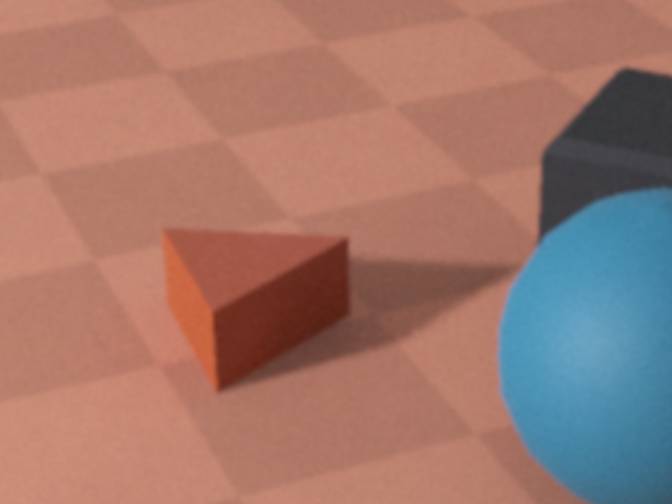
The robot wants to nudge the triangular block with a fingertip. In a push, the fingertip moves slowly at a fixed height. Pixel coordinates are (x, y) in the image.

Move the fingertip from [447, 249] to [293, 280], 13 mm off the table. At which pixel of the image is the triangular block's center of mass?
[243, 297]

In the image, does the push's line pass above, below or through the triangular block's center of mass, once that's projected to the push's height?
Through it

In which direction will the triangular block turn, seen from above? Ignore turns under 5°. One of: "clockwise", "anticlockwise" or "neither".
neither
